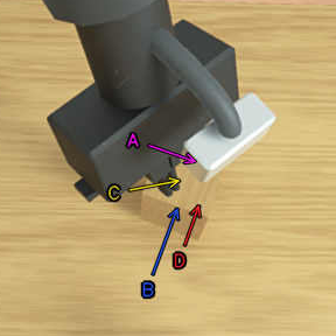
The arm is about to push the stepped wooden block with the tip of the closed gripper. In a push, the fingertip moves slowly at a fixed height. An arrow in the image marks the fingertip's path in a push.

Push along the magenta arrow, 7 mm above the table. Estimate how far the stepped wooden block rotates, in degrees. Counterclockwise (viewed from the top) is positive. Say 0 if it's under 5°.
-31
